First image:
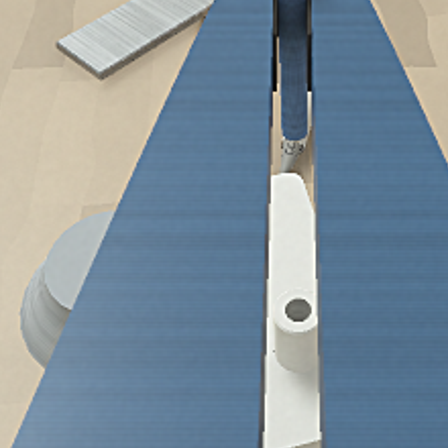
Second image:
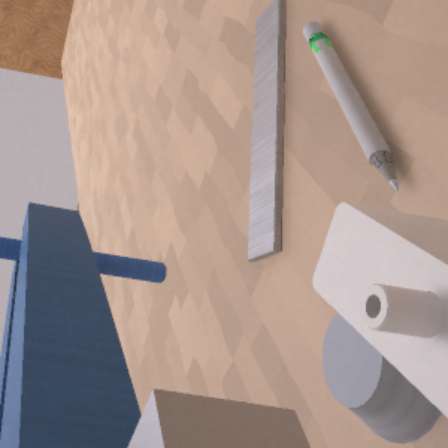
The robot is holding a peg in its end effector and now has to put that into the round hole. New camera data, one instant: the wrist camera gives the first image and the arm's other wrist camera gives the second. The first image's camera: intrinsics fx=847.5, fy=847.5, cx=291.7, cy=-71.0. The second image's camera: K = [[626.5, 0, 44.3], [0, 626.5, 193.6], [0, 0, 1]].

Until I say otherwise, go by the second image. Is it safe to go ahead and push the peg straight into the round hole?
Yes. It's lined up and straight, so push it straight in.
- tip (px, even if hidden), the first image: (294, 134)
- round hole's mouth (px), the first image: (298, 309)
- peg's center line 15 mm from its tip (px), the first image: (293, 67)
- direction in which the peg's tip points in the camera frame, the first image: [0.02, 0.86, 0.52]
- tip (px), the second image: (164, 273)
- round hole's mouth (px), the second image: (373, 306)
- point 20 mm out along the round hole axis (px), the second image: (289, 293)
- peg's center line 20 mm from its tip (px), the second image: (74, 259)
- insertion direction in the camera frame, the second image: [0.98, 0.16, 0.10]
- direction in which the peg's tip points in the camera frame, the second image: [0.98, 0.16, 0.10]
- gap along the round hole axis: 0.0490 m
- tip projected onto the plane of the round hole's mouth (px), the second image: (372, 305)
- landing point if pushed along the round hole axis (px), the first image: (298, 309)
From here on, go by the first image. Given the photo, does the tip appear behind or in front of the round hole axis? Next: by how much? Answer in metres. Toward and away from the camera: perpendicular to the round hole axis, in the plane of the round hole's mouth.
0.0001 m behind
